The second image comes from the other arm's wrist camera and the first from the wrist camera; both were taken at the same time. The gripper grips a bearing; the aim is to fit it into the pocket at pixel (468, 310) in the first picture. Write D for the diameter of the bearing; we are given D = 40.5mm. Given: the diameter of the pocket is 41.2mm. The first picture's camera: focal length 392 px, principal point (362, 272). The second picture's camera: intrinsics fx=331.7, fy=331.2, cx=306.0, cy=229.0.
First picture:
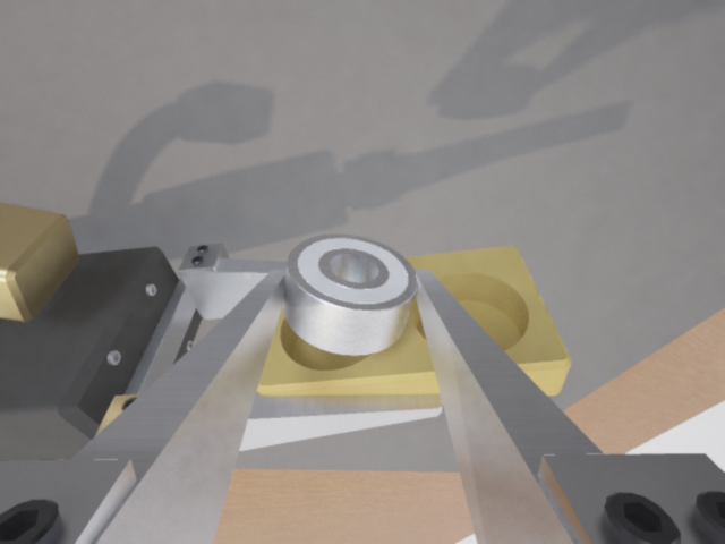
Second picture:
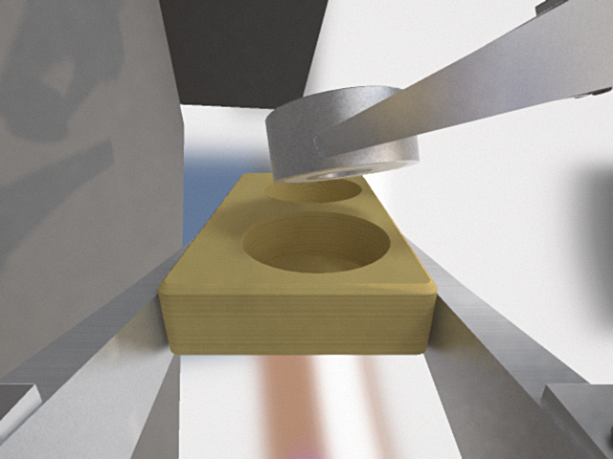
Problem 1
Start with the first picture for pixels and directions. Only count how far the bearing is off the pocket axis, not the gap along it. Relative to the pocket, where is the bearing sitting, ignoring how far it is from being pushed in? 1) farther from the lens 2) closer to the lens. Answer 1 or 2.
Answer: 2
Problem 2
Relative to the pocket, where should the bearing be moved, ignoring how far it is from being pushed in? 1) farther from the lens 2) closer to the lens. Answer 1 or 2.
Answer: 1
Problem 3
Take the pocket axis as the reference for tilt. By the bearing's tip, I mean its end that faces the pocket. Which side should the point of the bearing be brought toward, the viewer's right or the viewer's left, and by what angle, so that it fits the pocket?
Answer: The viewer's right, 18°
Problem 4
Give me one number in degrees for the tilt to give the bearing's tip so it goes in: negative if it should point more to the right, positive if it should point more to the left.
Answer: -18°
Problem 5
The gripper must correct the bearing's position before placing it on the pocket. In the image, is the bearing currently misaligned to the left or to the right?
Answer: To the left
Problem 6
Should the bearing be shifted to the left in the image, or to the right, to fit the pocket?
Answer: It should be shifted to the right.
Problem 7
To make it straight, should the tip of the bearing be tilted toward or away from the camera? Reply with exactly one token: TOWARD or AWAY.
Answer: AWAY
